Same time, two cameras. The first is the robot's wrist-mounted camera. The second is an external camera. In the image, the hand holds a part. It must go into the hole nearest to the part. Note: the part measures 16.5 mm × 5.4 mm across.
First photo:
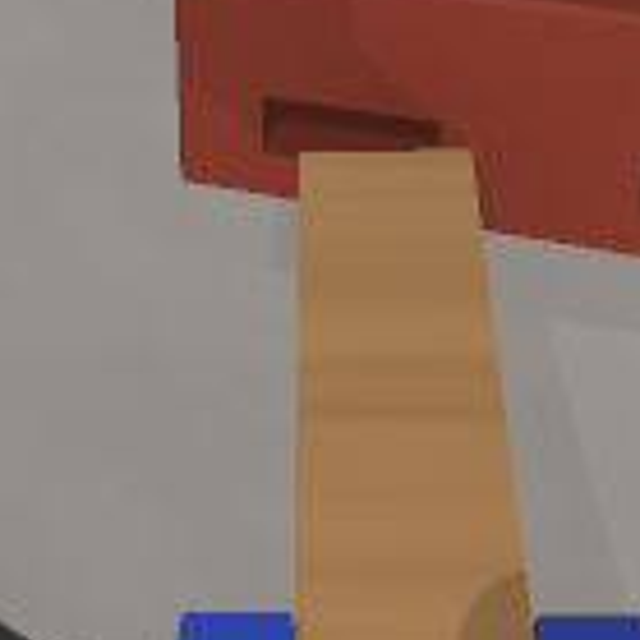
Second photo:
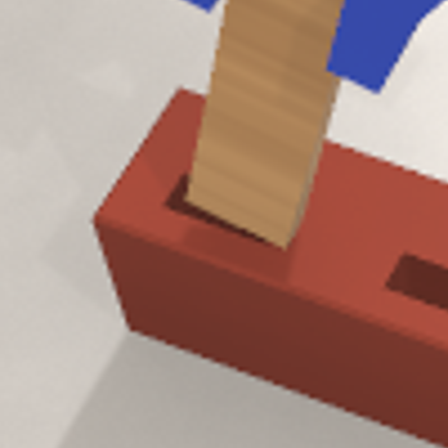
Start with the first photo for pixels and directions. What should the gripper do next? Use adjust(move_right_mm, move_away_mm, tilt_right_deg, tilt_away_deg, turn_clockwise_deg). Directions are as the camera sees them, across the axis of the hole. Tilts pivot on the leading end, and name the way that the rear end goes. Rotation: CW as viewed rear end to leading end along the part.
adjust(-4.5, 0.2, -14, 6, 1)

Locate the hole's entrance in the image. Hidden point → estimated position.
(349, 137)

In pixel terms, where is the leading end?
(384, 173)

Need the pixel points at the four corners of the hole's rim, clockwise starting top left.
(261, 95), (441, 122), (438, 180), (262, 152)

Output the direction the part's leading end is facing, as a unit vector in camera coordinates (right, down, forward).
[0.04, -0.48, 0.87]

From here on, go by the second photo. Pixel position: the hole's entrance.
(225, 208)

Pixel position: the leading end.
(244, 211)

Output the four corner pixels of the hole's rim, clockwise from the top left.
(183, 172), (288, 210), (267, 245), (161, 206)

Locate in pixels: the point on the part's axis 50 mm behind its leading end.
(285, 39)

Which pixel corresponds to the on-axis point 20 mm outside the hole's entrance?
(206, 133)

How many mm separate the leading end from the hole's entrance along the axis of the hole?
3 mm

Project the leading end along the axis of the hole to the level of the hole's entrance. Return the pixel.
(246, 223)

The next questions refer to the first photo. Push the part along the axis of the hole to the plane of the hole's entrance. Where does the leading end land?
(392, 154)

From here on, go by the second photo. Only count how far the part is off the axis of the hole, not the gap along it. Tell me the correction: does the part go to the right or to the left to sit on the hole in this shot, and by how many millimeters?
To the left, 3 millimeters
